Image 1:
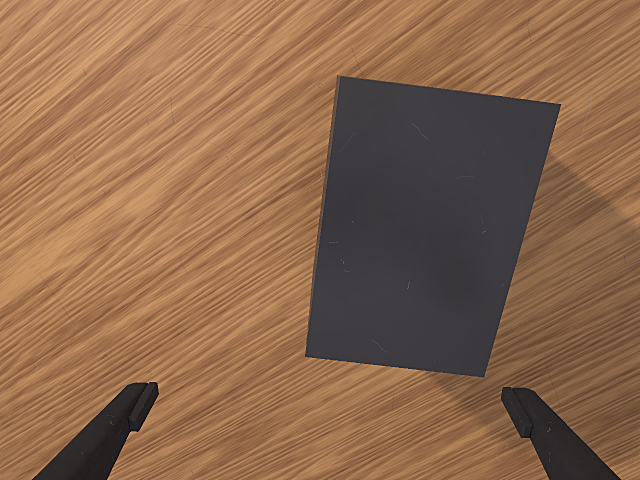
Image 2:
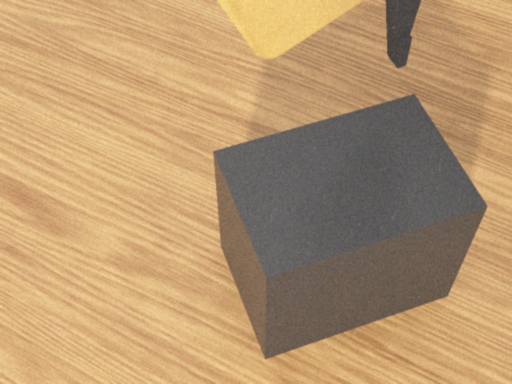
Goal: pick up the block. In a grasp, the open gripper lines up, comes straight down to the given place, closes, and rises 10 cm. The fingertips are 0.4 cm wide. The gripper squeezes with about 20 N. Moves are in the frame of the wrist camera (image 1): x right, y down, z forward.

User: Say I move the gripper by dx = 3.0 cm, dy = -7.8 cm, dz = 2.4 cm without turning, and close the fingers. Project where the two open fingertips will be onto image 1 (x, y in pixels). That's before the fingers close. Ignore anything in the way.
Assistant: (273, 129) and (564, 130)

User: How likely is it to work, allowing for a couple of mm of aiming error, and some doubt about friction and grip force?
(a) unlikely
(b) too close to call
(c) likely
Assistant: c

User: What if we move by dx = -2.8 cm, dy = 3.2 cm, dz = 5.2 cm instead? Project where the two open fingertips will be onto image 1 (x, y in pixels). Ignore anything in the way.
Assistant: (132, 427) and (375, 430)

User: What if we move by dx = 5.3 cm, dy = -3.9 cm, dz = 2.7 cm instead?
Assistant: (344, 247) and (629, 249)
